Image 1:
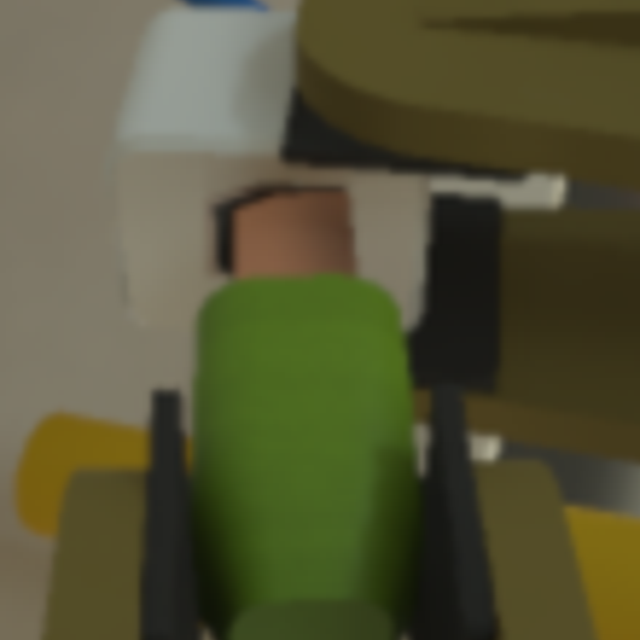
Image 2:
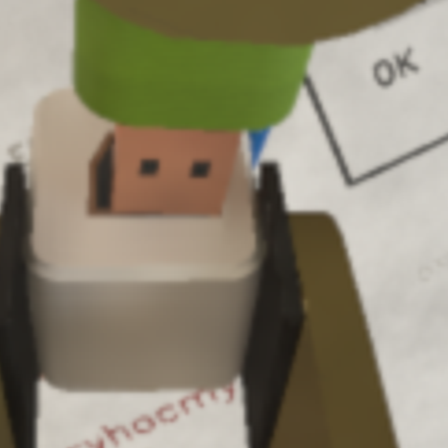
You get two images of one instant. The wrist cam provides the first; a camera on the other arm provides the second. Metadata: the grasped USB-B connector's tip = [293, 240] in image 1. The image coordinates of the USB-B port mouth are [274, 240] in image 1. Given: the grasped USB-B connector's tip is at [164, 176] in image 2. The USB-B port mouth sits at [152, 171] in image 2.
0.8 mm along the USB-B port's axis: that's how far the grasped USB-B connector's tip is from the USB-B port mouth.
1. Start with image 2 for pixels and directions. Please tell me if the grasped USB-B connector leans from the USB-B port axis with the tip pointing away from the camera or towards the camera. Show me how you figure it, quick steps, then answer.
If it were straight, the grasped USB-B connector would be seen about 45° from end-on
It's seen about 38° from end-on
Its tail end leans 45 - 38 = 7° towards the camera, so its tip points away from the camera
=> Away
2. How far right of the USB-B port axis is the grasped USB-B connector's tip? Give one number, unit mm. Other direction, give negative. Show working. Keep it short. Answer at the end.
Tip at [164, 176], USB-B port at [152, 171]
Gap along the axis ≈ 0.8 mm
Pushed straight in, it lands at [164, 184]
Its miss has a component of 11.8 px right
Scale that way ≈ 13.01 px/mm
Offset = 11.8 / 13.01 = 0.9 mm
=> 0.9
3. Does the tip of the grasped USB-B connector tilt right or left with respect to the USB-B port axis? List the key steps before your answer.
Tip at [164, 176]
10 mm back along its center line: [179, 86]
If it were straight, that would be at [168, 74]
The difference has a component of 11.2 px right
At about 14.82 px/mm, that's 11.2 / 14.82 = 0.8 mm
Its tail end leans asin(0.8 / 10) = 5° that way, so its tip points left
=> Left
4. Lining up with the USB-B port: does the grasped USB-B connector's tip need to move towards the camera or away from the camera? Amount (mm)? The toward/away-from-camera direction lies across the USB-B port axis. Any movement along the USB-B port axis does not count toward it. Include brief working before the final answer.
Image 2: tip at [164, 176], USB-B port at [152, 171]
Image 1: tip at [293, 240], USB-B port at [274, 240]
Let g be the gap along the axis, d the offset away from image 2's camera, and s the offset to the right in image 2
s ≈ 0.9 mm
In image 2 it looks -0.3 mm out along the axis: 0.71 g + 0.71 d - 0.01 s = -0.3
In image 1 it looks 1.2 mm across the axis (right is positive): -1.0 d - 0.07 s = 1.2
Solving: g = 0.9 mm, d = -1.3 mm
=> Away, 1.3 mm
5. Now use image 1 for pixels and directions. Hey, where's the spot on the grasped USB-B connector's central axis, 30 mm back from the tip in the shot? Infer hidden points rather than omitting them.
[309, 600]
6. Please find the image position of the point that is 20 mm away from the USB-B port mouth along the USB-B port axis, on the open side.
[239, 471]
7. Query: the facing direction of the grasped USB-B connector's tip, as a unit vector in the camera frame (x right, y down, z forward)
[-0.03, -0.78, 0.63]
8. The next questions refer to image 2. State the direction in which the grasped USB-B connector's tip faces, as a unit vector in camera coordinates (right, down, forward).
[-0.05, 0.49, 0.87]
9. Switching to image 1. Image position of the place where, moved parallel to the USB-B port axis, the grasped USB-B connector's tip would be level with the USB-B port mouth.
[294, 232]
